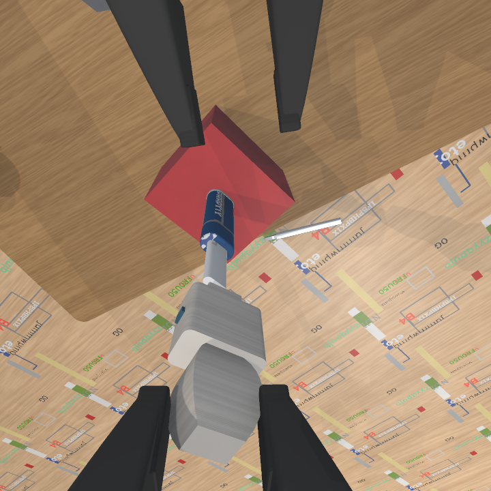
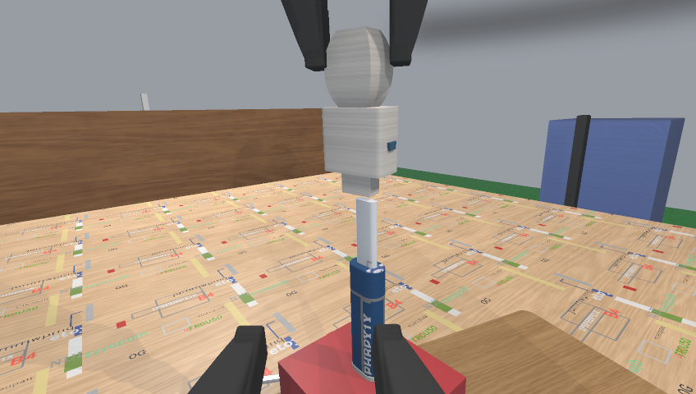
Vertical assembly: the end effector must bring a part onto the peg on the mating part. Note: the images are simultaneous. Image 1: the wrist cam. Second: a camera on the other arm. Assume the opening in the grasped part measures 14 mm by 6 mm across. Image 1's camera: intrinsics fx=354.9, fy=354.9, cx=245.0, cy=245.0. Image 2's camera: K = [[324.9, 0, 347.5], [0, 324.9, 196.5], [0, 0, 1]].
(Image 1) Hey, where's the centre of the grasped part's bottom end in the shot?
(221,295)
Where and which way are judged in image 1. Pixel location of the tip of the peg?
(214,285)
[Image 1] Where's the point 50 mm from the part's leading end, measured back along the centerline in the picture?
(216,379)
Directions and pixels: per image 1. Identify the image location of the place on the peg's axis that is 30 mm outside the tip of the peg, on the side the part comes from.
(211,331)
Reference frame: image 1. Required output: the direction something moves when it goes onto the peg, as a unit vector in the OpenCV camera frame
[-0.03, -0.51, 0.86]
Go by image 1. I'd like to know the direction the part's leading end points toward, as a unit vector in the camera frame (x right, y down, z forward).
[-0.03, -0.45, 0.89]
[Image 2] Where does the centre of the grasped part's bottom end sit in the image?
(360,192)
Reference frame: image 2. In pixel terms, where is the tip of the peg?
(366,199)
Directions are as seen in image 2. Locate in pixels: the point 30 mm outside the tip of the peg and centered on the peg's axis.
(365,138)
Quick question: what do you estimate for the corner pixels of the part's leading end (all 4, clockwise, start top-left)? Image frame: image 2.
(341,192), (351,187), (379,192), (370,197)
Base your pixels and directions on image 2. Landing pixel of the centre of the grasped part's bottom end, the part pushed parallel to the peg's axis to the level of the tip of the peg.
(360,197)
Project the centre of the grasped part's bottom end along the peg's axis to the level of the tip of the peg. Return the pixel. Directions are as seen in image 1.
(221,292)
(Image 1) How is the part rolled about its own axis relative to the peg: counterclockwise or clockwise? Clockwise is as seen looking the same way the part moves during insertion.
Counterclockwise
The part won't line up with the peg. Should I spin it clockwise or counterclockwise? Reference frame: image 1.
Spin it 14° clockwise.
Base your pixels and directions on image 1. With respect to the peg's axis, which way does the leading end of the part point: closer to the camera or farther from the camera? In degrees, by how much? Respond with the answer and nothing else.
Farther, 4°
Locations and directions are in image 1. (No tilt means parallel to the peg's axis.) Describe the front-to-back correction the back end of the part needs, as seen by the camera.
Leaning away from the camera
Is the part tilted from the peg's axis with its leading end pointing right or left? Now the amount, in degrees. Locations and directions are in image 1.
Right, 1°
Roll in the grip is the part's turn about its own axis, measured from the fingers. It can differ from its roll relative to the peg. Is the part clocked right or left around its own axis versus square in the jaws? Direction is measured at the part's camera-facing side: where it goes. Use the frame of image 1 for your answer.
Right
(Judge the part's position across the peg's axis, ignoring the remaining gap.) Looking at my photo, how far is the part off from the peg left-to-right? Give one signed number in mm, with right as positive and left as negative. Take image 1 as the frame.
+3.4 mm
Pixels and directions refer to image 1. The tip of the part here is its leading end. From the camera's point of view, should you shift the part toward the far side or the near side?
The near side
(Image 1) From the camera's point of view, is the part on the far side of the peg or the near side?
The far side
